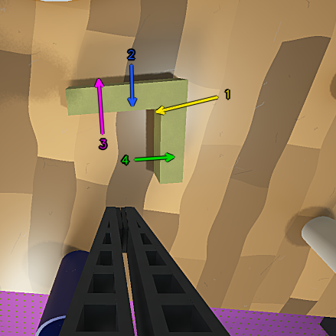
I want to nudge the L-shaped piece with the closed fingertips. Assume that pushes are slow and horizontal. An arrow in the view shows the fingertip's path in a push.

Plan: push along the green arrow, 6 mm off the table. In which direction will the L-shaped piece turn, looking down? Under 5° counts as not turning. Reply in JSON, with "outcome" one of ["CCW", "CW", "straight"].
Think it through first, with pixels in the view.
The push goes from (135, 159) to (172, 157).
In the view, it goes mostly right.
The center of mass is at (143, 116).
The push's line passes below the center of mass.
Pushing right, below the center of mass, turns it counterclockwise.
Answer: {"outcome": "CCW"}
